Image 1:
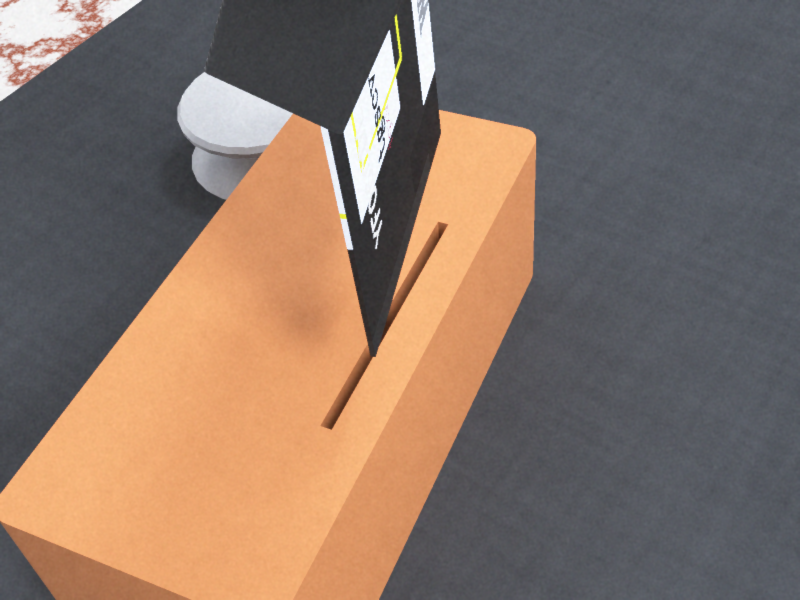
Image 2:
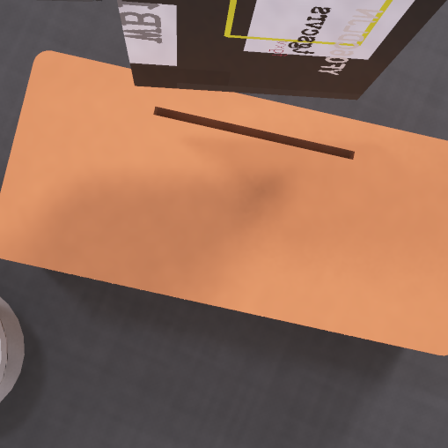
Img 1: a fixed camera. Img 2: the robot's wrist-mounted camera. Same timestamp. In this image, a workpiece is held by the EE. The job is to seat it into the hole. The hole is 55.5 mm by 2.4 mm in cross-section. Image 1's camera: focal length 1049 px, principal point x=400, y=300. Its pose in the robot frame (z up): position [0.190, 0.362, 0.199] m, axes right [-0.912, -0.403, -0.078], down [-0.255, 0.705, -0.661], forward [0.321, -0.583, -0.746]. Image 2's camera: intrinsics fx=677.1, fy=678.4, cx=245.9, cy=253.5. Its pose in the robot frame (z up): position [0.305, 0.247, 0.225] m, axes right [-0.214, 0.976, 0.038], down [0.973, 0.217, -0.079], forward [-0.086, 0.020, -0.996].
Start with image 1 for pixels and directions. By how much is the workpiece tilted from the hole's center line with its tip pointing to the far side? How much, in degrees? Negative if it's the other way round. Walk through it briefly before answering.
If it were straight, the workpiece would be seen about 45° from end-on
It's seen about 42° from end-on
Its top leans 45 - 42 = 3° to the near side, so its tip points to the far side
Answer: 3
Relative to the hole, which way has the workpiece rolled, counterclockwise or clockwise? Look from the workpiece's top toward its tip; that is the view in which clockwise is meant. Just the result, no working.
Counterclockwise
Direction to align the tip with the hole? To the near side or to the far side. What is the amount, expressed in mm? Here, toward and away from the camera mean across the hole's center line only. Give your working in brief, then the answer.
Image 1: tip at x=408, y=236, hole at x=389, y=317
Image 2: tip at x=247, y=91, hole at x=254, y=133
Let g be the gap along the axis, d the offset away from image 1's camera, and s the offset to the right in image 1
s ≈ 5.4 mm
In image 1 it looks 14.1 mm out along the axis: 0.65 g + 0.76 d - 0.02 s = 14.1
In image 2 it looks -3.5 mm across the axis (right is positive): -0.89 d - 0.46 s = -3.5
Solving: g = 20.5 mm, d = 1.1 mm
Answer: Near side, 1.1 mm
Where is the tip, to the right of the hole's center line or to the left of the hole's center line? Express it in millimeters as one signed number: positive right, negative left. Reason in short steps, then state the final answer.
Tip at x=408, y=236, hole at x=389, y=317
Gap along the axis ≈ 20.3 mm
Pushed straight in, it lands at x=416, y=309
Its miss has a component of 27.8 px right
Scale that way ≈ 5.13 px/mm
Offset = 27.8 / 5.13 = 5.4 mm
Answer: 5.4
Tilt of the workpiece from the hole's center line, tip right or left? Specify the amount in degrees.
Right, 2°
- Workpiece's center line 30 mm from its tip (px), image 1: x=390, y=110
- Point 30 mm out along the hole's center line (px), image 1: x=374, y=204
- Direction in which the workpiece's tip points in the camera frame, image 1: [0.10, 0.62, 0.78]
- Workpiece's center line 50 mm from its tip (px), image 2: x=277, y=1
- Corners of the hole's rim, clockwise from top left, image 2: x=155, y=106, x=354, y=151, x=352, y=159, x=153, y=114
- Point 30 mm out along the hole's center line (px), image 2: x=261, y=99
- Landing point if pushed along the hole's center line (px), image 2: x=244, y=115
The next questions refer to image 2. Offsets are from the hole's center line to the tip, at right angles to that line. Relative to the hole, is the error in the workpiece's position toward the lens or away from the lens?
Away from the lens
